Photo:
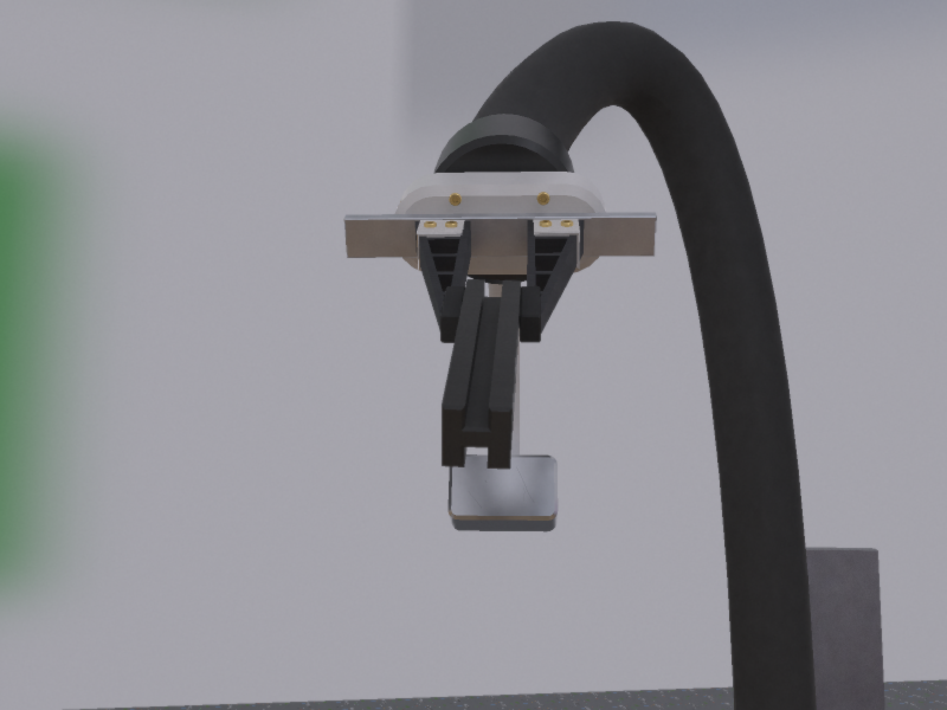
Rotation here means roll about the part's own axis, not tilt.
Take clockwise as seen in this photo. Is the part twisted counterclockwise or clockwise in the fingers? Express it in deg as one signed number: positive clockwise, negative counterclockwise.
+2
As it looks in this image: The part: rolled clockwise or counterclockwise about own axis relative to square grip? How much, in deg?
2° clockwise
